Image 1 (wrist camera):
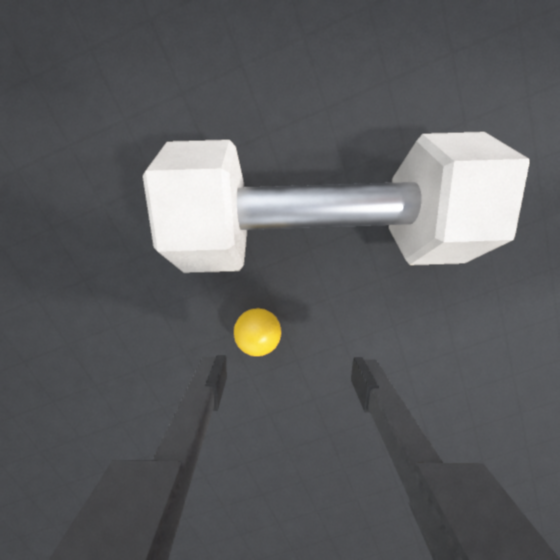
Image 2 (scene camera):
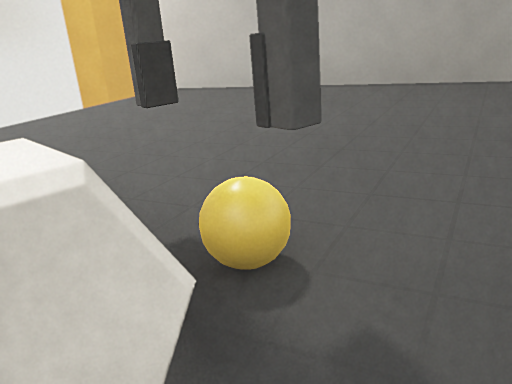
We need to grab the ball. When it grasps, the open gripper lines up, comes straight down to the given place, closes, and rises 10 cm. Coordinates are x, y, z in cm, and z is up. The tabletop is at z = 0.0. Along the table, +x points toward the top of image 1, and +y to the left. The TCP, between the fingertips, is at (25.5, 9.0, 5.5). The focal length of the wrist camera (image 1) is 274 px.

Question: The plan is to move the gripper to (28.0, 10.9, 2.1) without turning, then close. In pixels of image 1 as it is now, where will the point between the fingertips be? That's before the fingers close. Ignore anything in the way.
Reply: (260, 307)

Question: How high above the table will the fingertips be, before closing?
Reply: 2.1 cm

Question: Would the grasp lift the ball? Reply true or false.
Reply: false

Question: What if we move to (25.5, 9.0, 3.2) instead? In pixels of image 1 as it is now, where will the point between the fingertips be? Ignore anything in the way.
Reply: (287, 348)
